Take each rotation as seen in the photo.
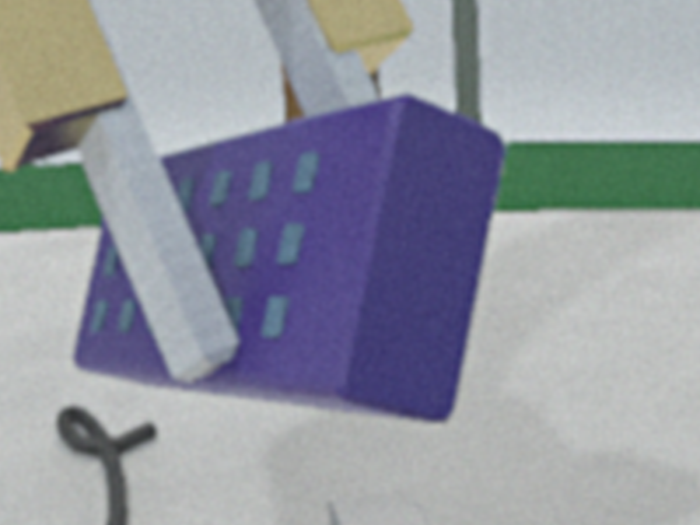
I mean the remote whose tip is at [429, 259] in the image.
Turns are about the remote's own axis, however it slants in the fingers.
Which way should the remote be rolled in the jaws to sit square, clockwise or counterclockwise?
counterclockwise
